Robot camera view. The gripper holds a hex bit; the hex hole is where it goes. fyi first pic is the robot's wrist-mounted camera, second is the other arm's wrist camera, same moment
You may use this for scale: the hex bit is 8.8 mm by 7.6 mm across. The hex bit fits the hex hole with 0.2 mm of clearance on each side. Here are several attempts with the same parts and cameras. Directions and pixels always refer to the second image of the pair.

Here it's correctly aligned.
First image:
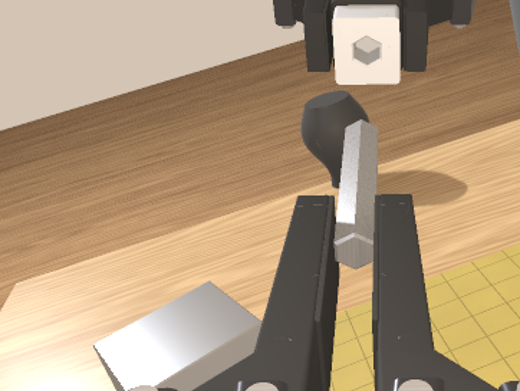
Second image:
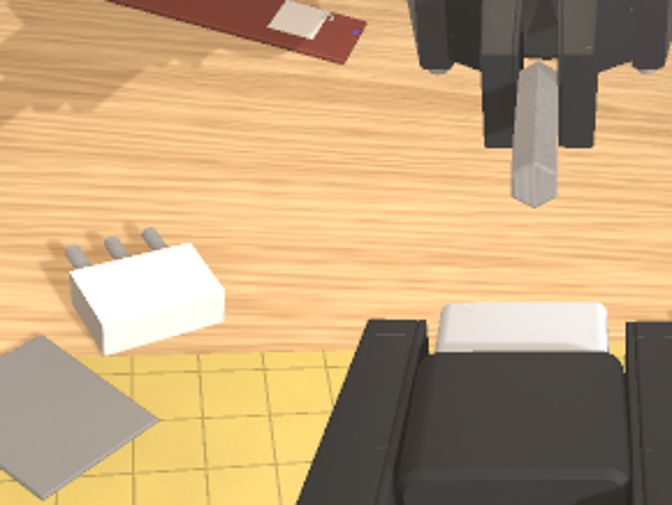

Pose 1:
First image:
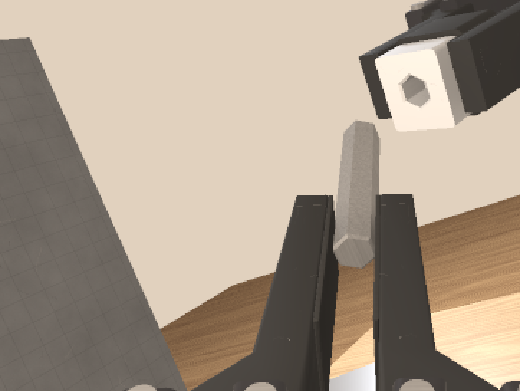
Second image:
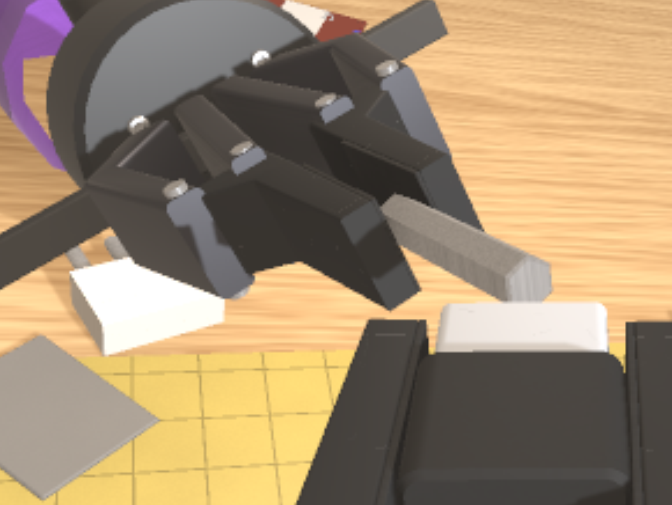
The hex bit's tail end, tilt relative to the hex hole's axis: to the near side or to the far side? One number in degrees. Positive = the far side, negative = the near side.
16
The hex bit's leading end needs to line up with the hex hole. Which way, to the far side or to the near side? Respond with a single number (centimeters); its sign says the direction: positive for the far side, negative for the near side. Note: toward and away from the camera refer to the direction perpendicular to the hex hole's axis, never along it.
-0.17
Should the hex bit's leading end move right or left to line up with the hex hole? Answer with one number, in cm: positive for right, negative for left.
-0.01
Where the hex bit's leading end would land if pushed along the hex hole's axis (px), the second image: (526, 385)
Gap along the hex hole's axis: 2.43 cm

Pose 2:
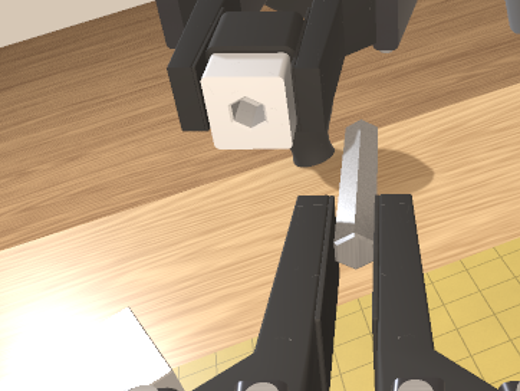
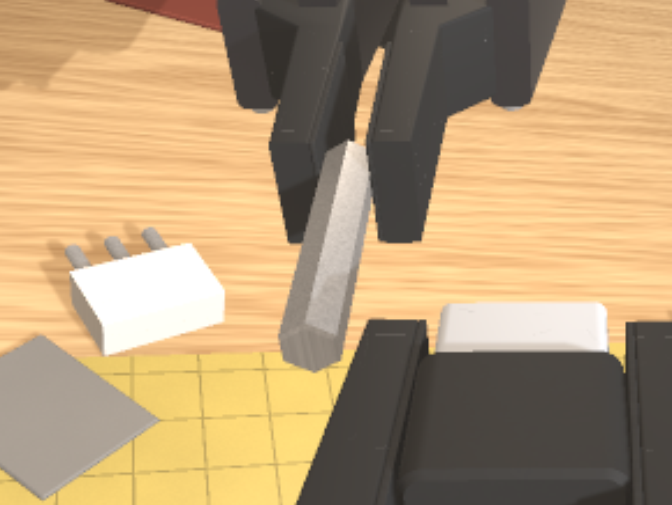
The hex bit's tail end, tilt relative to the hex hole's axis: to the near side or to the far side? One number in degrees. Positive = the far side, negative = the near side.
-6
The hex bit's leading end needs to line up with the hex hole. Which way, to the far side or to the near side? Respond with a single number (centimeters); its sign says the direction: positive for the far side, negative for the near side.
-0.76
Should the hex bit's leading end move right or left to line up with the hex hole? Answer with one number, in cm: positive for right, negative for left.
2.76
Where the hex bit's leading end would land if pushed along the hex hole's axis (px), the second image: (298, 383)
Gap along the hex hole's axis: 0.72 cm

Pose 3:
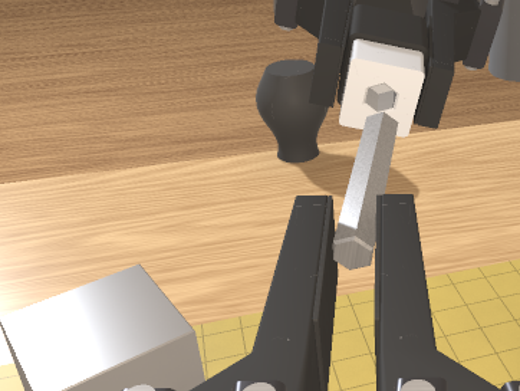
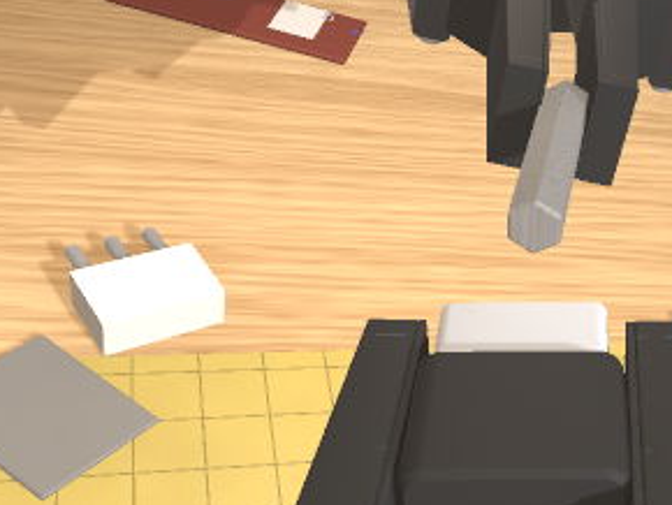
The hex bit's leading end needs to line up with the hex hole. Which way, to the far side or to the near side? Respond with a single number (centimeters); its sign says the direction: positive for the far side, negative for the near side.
0.72
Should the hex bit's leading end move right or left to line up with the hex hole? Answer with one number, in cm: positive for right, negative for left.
-0.03
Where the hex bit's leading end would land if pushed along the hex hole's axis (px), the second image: (530, 326)
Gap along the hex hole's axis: 2.48 cm

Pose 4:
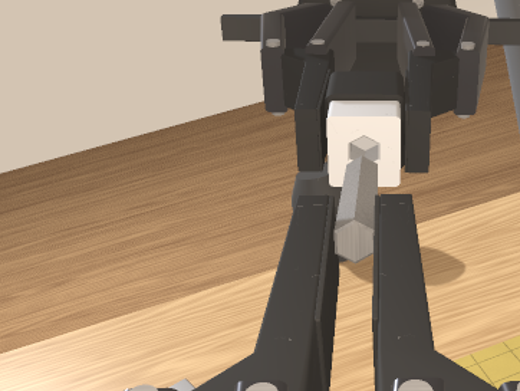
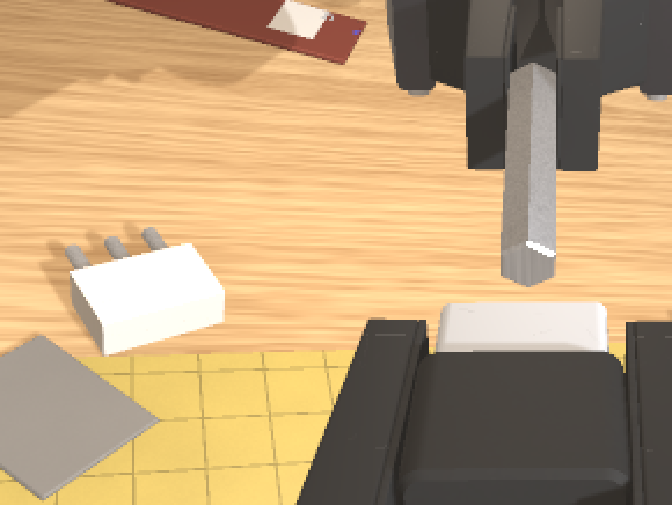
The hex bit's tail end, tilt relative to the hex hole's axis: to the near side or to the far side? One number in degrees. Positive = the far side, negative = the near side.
-11
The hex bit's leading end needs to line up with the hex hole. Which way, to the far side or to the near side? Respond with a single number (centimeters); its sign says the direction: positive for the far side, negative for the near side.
0.41
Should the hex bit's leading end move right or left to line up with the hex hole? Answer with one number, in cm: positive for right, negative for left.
0.04
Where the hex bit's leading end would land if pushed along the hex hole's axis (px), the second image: (523, 347)
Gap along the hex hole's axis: 1.96 cm

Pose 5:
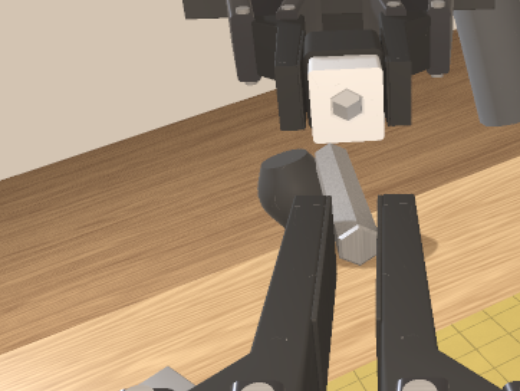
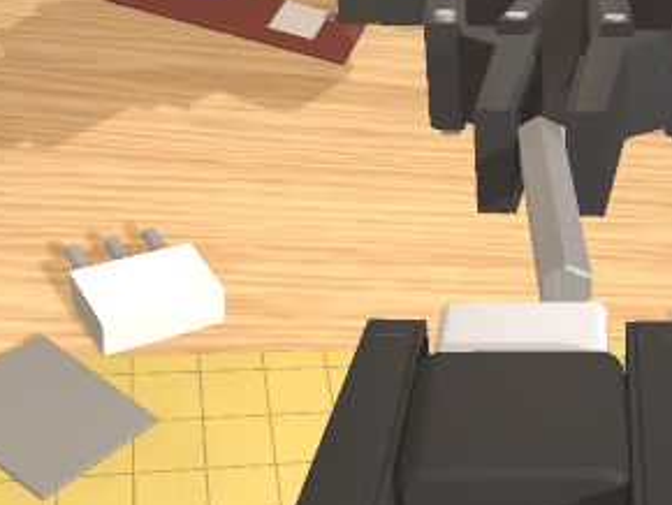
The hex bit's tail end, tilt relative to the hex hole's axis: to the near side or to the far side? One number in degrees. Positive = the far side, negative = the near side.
-5
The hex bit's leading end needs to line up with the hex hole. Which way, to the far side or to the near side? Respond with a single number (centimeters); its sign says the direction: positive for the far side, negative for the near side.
-0.32
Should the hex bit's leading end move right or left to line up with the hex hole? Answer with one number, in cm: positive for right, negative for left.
-0.53
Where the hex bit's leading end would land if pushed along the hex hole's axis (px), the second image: (567, 395)
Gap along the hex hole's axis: 2.53 cm
